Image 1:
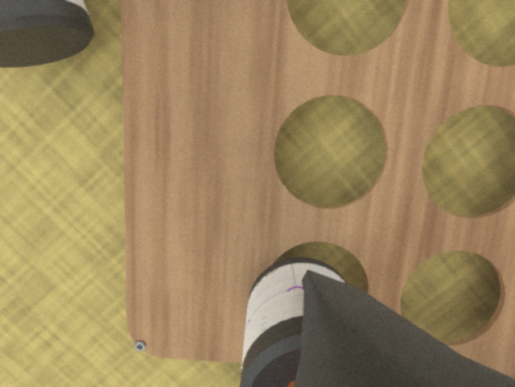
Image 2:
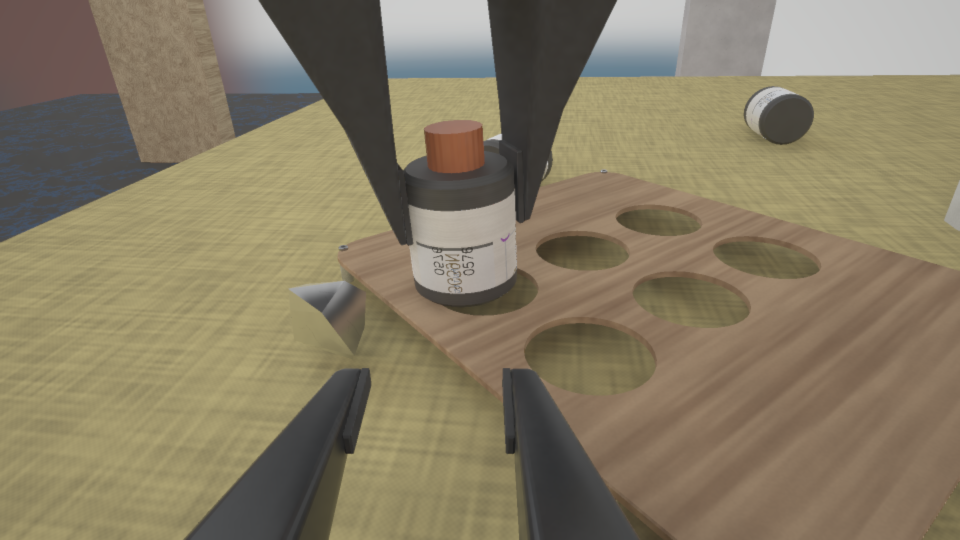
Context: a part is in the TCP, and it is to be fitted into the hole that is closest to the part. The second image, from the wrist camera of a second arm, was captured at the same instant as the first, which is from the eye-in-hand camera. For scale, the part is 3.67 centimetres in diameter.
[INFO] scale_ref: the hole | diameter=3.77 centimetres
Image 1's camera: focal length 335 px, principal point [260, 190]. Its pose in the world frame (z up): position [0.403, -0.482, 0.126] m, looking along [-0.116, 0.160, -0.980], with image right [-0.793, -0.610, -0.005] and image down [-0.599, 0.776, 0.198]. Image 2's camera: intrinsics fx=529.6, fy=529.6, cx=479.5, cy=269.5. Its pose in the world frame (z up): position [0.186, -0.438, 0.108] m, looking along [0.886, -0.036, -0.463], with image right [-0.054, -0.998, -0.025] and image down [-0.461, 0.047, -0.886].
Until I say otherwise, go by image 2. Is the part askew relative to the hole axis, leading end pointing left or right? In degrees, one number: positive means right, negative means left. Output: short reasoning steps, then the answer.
Leading end at [466, 283]
50 mm back along its center line: [454, 145]
If it were straight, that would be at [460, 145]
The difference has a component of 5.6 px left
At about 3.16 px/mm, that's 5.6 / 3.16 = 1.8 mm
Its rear end leans asin(1.8 / 50) = 2° that way, so its leading end points right
=> 2

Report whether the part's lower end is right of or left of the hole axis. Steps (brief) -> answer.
Leading end at [466, 283], hole at [485, 287]
Gap along the axis ≈ 0.8 mm
Pushed straight in, it lands at [466, 284]
Its miss has a component of 19.0 px left
Scale that way ≈ 2.78 px/mm
Offset = 19.0 / 2.78 = 6.8 mm
=> left

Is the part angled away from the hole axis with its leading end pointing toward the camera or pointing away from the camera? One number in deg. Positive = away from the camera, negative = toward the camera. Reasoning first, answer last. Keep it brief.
Leading end at [466, 283]
50 mm back along its center line: [454, 145]
If it were straight, that would be at [460, 145]
The difference has a component of 0.4 px toward the camera
At about 0.8 px/mm, that's 0.4 / 0.8 = 0.5 mm
Its rear end leans asin(0.5 / 50) = 1° that way, so its leading end points away from the camera
=> 1

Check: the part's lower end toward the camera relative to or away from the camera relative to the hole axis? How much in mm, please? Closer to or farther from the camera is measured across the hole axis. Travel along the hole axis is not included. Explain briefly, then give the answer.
Image 2: leading end at [466, 283], hole at [485, 287]
Image 1: leading end at [299, 302], hole at [316, 291]
Let g be the gap along the axis, d the offset away from image 2's camera, and s the offset to the right in image 2
s ≈ -6.8 mm
In image 2 it looks 1.7 mm out along the axis: 0.87 g + 0.49 d + 0.01 s = 1.7
In image 1 it looks 1.9 mm out along the axis: 0.49 g - 0.74 d - 0.47 s = 1.9
Solving: g = 0.8 mm, d = 2.3 mm
=> away, 2.3 mm
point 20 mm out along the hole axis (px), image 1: [326, 323]
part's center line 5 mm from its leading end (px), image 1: [300, 310]
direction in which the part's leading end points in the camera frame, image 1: [0.02, -0.23, 0.97]
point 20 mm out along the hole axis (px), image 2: [484, 236]
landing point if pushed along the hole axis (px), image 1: [299, 300]
